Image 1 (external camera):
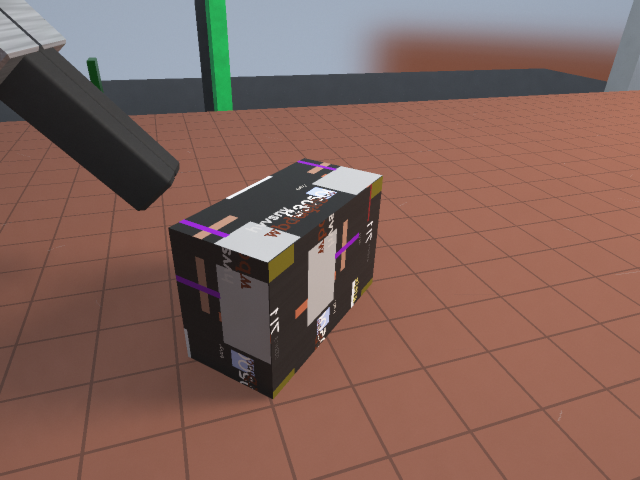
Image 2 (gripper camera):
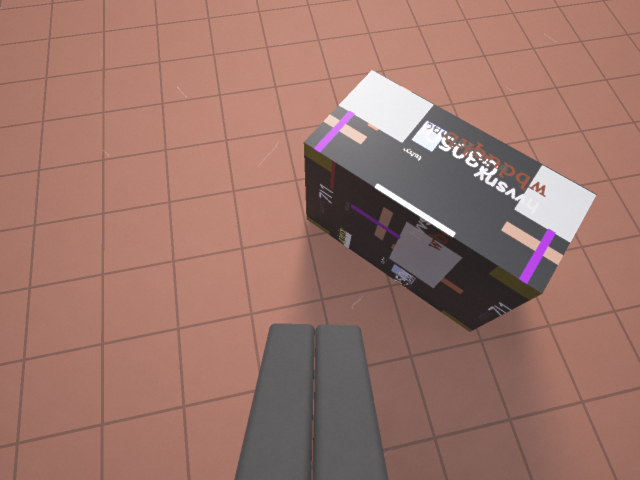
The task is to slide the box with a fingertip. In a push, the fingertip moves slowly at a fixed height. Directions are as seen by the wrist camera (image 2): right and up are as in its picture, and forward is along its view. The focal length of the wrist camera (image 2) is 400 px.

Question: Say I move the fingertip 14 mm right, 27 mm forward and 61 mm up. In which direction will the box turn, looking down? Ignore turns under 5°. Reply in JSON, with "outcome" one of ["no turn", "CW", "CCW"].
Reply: {"outcome": "CW"}
